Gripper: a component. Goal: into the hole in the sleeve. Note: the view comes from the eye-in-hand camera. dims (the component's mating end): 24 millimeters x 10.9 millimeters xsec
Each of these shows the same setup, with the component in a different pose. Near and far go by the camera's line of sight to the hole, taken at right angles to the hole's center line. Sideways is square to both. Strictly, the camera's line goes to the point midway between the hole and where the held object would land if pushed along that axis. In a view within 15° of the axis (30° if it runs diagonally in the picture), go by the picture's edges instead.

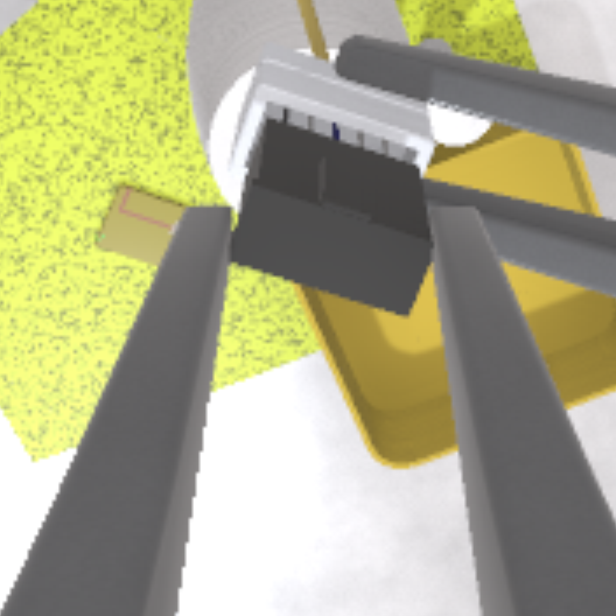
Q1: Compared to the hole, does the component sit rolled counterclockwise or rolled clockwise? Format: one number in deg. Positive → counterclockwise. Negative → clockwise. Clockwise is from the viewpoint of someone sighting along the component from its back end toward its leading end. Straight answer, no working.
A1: 0
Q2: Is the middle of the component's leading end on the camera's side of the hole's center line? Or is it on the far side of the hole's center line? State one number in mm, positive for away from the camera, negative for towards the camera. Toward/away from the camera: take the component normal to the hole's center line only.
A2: -0.2
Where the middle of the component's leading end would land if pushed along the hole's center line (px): [331, 157]

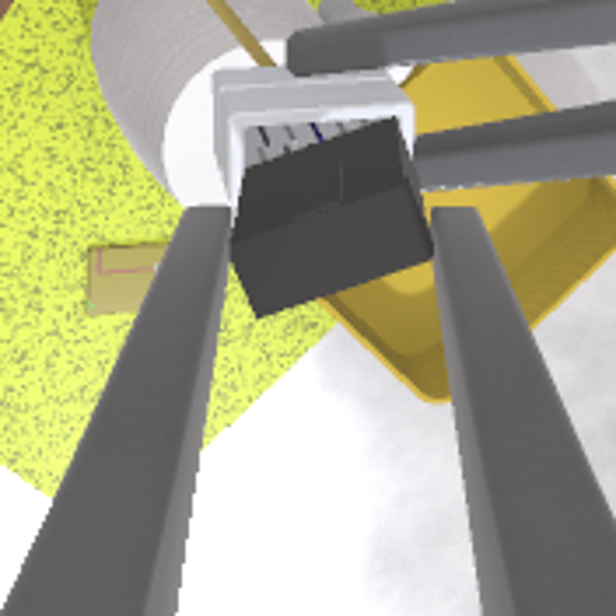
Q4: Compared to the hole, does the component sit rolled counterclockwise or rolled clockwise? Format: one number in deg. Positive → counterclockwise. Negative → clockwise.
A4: 21
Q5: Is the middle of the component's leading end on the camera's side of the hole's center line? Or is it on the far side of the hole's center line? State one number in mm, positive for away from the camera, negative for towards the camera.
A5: 0.0
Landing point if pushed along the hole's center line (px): [323, 157]

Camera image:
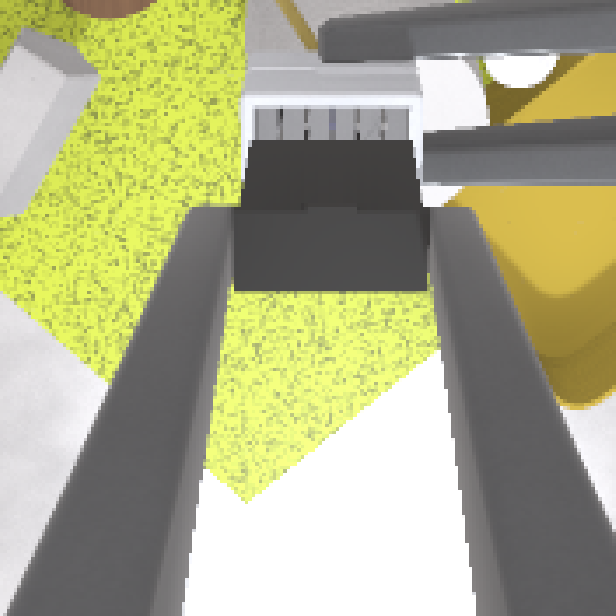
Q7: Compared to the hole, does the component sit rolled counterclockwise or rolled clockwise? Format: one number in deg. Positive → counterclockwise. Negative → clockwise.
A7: 0
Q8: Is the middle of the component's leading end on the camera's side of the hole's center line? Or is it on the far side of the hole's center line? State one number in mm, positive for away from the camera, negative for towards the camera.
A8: 0.0
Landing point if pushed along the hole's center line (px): [331, 141]

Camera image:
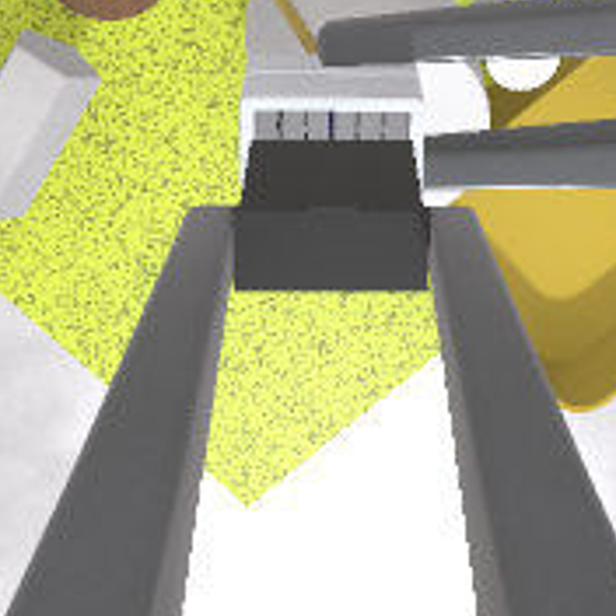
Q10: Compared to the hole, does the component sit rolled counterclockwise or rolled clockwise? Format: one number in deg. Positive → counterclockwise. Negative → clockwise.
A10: 0
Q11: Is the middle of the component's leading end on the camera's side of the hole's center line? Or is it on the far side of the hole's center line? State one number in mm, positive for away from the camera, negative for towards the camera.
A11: 0.0
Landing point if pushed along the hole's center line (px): [331, 145]
